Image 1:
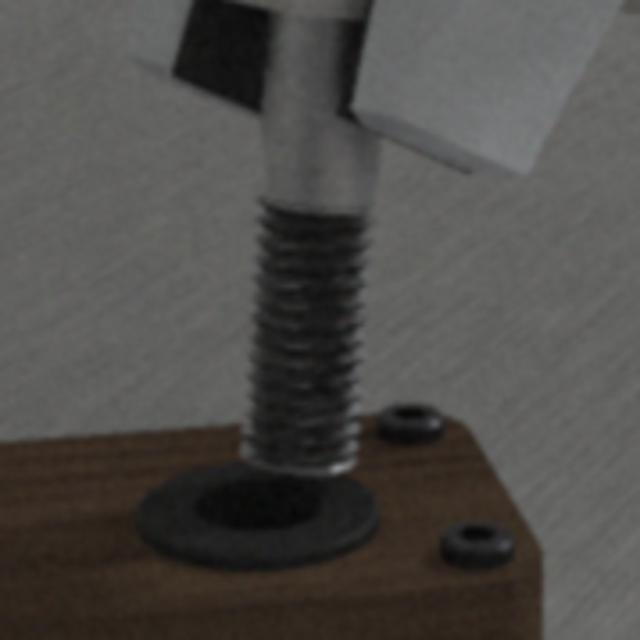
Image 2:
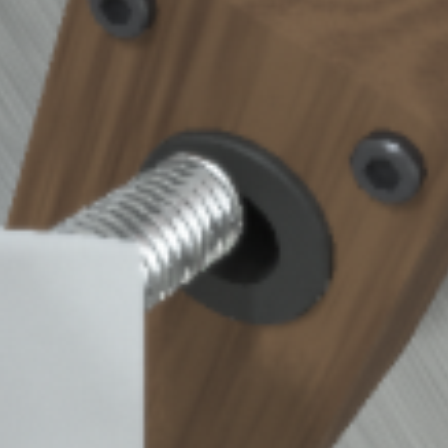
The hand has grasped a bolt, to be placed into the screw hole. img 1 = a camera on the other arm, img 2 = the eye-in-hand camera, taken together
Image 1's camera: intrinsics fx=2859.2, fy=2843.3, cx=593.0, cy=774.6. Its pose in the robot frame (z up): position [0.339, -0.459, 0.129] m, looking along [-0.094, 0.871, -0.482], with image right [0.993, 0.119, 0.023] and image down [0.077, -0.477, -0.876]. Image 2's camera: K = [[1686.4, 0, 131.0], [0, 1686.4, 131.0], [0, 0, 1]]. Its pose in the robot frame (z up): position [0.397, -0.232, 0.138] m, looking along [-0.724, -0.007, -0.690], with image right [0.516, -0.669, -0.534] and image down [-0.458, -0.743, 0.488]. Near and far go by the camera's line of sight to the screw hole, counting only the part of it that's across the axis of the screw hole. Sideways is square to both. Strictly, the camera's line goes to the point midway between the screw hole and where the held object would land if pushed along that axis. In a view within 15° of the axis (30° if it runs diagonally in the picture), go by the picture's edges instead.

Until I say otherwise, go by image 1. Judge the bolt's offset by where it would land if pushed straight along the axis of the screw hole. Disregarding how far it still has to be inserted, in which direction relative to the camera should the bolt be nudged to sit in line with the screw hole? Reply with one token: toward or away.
toward
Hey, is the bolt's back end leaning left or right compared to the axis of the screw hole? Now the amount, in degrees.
right, 5.7°
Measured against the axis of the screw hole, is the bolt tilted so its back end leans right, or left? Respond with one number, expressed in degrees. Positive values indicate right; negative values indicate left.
5.7
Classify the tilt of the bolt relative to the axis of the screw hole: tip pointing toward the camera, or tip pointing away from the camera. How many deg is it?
toward, 7.3°
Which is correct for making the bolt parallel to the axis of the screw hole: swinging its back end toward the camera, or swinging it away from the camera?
toward
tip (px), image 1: [298, 461]
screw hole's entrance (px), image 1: [258, 505]
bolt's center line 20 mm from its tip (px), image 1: [315, 224]
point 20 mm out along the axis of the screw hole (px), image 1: [249, 274]
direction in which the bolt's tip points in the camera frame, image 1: [-0.11, 0.93, 0.36]
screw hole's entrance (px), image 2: [226, 234]
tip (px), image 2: [198, 204]
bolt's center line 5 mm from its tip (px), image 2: [165, 225]
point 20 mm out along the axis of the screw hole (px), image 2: [104, 365]
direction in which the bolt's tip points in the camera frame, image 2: [0.59, -0.34, 0.73]
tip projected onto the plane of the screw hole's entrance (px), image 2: [212, 189]
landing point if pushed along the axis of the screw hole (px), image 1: [298, 489]
